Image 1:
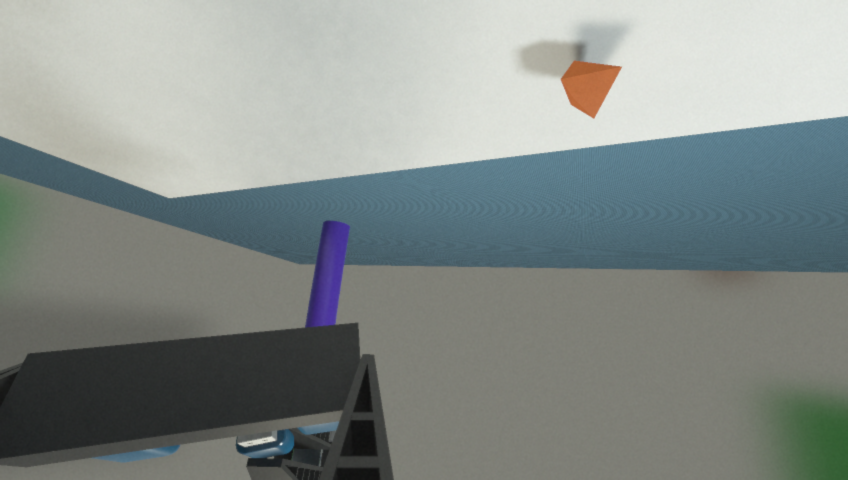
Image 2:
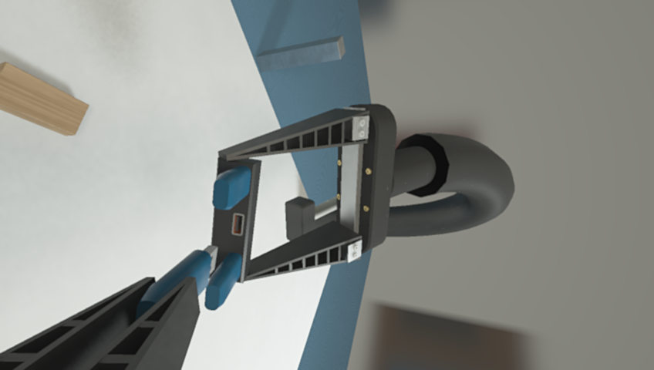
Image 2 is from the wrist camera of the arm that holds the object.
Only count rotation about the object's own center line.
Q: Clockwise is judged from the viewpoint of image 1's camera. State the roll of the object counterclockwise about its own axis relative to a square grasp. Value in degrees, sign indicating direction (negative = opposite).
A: 13

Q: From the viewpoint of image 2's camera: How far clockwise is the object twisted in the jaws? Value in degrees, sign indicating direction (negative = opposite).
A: 13

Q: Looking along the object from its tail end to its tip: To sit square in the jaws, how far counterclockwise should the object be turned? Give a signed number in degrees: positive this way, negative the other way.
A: 13
